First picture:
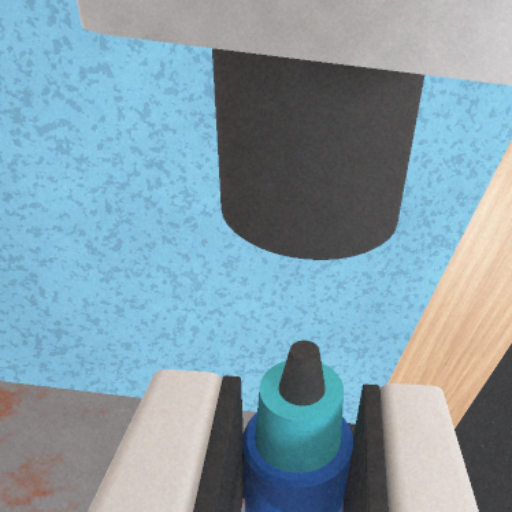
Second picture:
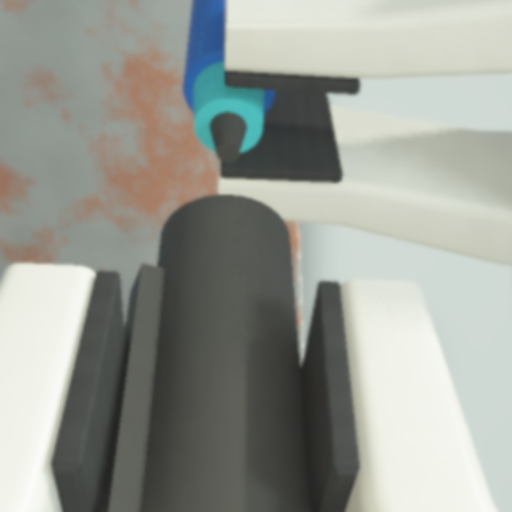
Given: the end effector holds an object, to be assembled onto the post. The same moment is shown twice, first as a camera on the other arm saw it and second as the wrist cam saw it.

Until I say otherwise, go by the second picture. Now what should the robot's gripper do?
It's lined up and straight, so push it straight on.
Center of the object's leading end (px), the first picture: x=311, y=212
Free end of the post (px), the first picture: x=304, y=350
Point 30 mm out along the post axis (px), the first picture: x=325, y=60
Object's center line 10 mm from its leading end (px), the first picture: x=318, y=98
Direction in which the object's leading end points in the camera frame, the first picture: [-0.12, 0.75, 0.65]
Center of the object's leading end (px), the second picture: x=225, y=241
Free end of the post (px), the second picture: x=227, y=152
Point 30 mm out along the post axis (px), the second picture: x=224, y=322
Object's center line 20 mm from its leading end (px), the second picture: x=223, y=380
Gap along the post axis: 17.2 mm
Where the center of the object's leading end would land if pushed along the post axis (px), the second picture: x=227, y=154
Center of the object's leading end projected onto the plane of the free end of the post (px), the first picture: x=301, y=350
